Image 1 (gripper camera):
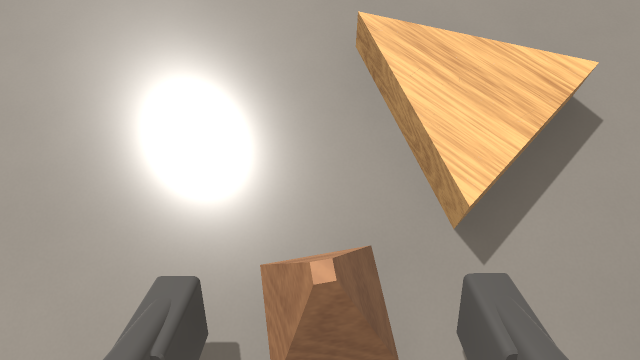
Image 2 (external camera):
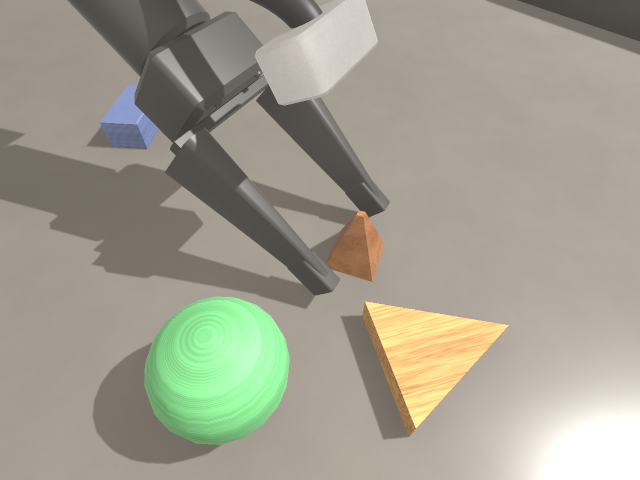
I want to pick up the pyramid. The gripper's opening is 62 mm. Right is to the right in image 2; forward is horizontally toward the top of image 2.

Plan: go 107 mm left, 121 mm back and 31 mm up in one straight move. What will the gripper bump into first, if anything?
The pyramid
